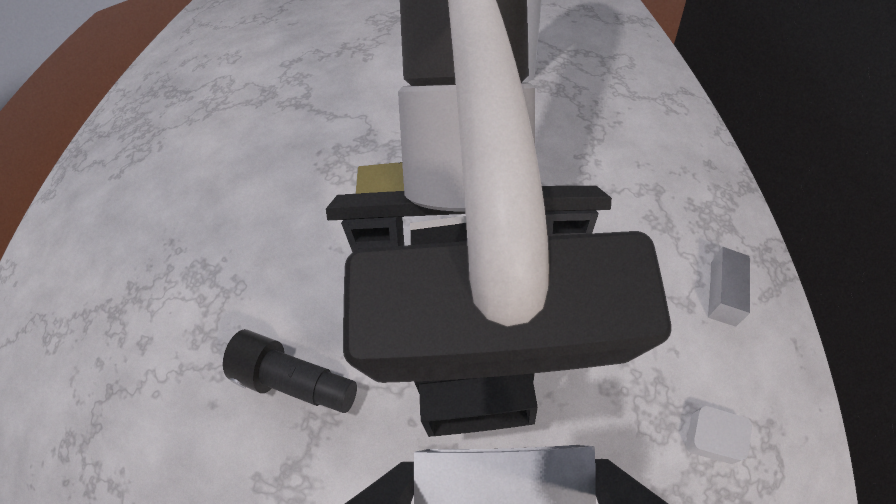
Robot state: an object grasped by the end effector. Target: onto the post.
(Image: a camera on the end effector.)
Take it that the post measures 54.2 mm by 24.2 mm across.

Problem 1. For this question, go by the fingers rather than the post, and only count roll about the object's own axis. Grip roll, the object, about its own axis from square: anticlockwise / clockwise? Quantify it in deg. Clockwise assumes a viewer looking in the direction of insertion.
1.3 deg clockwise
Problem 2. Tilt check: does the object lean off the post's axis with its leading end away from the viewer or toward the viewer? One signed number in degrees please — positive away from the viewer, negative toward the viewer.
-18.3
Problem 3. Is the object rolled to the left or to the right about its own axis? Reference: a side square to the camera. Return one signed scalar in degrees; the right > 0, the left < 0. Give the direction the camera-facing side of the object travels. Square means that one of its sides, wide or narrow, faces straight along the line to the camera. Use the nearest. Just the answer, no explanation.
+1.1
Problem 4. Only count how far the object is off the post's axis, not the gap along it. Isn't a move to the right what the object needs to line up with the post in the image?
No
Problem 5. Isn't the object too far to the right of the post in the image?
Yes
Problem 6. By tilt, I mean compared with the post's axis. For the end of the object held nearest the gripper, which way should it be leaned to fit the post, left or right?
right
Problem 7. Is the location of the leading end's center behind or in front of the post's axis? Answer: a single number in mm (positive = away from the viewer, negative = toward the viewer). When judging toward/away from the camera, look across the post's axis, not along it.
-54.3
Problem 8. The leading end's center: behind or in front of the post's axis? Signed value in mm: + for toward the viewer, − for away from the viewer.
+54.3
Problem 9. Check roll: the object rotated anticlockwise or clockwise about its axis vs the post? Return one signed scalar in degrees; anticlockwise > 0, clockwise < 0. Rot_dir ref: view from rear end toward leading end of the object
0.0
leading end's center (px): (503, 449)
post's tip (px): (480, 423)
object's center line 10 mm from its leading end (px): (504, 477)
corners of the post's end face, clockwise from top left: (420, 421), (537, 407), (534, 424), (428, 436)
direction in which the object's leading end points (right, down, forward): [0.00, -0.93, 0.38]
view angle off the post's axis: 70.3 deg
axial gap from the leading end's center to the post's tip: 30.3 mm
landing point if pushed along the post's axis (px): (493, 373)
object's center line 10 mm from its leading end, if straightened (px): (507, 477)
